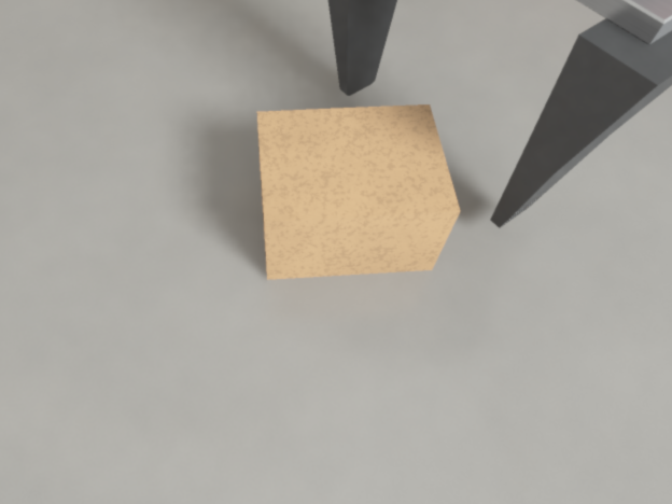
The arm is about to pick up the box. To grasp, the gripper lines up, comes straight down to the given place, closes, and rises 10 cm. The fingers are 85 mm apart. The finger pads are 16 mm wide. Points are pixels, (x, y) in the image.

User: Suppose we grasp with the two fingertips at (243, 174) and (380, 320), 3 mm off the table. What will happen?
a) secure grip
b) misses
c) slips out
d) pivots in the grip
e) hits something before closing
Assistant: a
